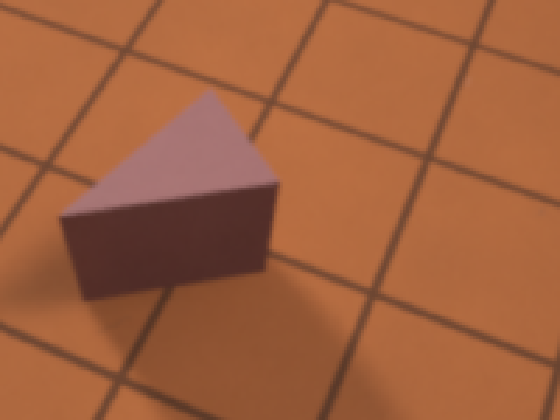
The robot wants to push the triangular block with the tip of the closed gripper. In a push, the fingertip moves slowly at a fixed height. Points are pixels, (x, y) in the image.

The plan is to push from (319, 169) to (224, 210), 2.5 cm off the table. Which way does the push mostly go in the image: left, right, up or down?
left

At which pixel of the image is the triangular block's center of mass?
(185, 210)

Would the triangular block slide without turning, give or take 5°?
No
